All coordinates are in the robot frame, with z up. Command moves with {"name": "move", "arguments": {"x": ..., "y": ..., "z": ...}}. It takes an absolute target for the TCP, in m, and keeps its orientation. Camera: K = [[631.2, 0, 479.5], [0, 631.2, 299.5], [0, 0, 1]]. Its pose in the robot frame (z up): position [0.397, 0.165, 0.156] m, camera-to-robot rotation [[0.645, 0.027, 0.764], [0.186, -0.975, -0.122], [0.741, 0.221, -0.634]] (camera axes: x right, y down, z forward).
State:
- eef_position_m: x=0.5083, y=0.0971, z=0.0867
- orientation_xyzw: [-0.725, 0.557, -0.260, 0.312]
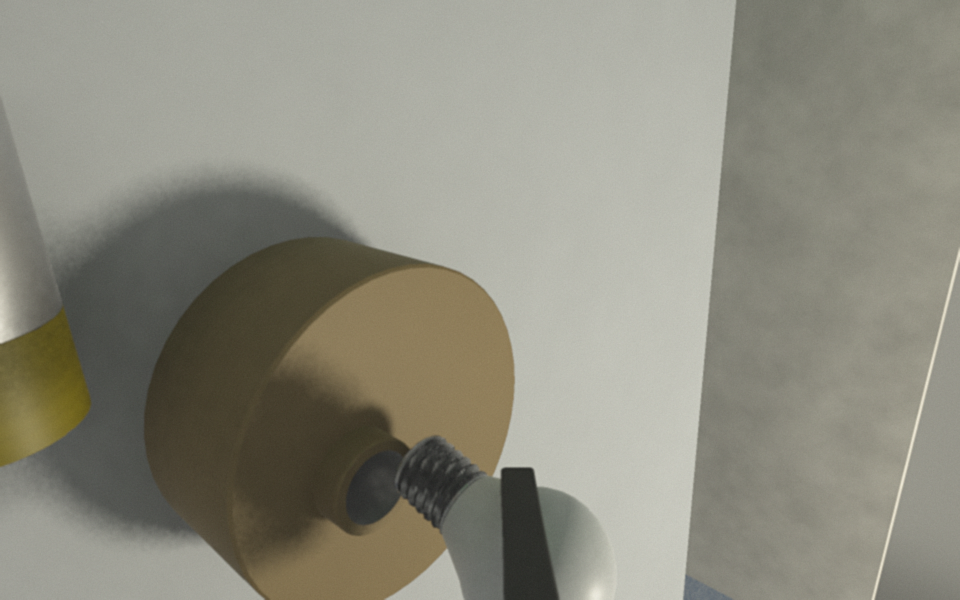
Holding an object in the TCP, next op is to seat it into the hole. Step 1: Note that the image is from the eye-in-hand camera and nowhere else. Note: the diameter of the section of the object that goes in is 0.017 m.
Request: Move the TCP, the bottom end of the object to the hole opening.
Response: {"name": "move", "arguments": {"x": 0.4996, "y": 0.0912, "z": 0.0834}}
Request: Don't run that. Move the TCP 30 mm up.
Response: {"name": "move", "arguments": {"x": 0.5083, "y": 0.0971, "z": 0.1167}}
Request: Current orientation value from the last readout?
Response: [-0.725, 0.557, -0.260, 0.312]
